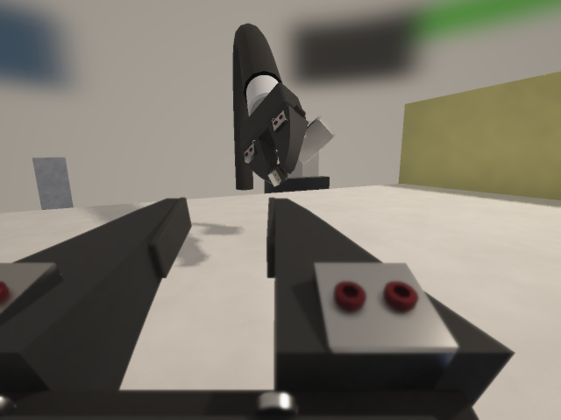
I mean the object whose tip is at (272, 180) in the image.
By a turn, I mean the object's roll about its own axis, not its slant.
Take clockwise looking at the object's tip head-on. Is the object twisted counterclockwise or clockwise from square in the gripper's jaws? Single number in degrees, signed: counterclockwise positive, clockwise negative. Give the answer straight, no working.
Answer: -16.1
